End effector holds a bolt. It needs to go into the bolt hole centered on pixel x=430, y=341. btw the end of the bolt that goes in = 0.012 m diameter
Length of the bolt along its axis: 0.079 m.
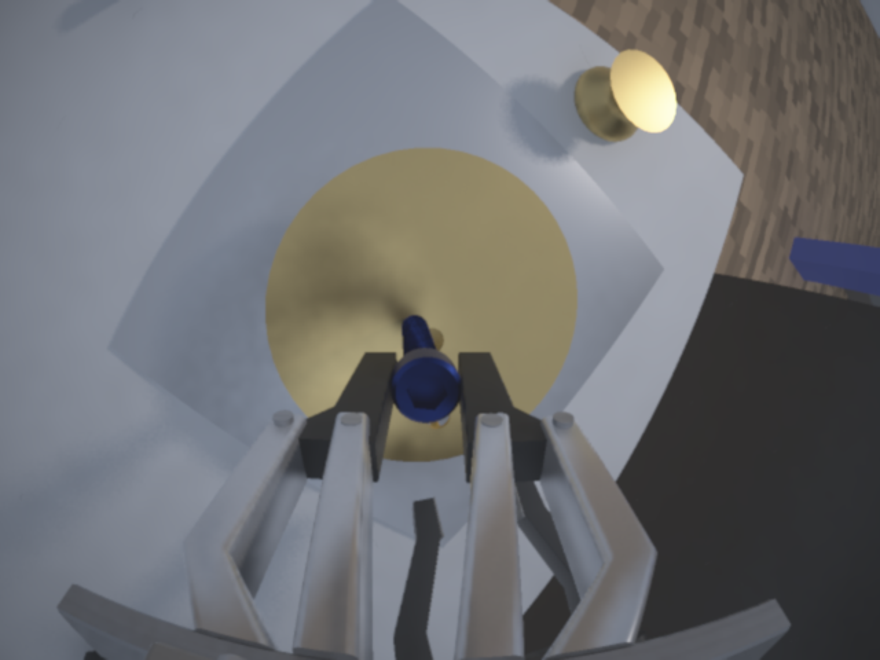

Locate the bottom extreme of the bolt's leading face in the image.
[415, 339]
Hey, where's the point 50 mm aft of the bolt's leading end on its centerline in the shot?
[421, 360]
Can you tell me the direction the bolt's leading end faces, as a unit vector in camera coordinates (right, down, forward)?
[-0.10, -0.22, 0.97]
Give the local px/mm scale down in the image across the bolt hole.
2.1
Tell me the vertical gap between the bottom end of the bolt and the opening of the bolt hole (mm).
2.5 mm
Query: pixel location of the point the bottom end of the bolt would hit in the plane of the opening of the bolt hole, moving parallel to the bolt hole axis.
[413, 326]
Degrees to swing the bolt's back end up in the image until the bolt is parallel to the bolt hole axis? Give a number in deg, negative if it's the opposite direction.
-1
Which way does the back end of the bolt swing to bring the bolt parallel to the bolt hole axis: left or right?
right
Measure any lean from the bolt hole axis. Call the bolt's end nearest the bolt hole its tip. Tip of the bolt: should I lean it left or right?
Left.
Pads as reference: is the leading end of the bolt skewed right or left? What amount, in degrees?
left, 6°
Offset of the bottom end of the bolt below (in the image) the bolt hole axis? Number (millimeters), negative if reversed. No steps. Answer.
-7.5
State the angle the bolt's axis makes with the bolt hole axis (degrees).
9°
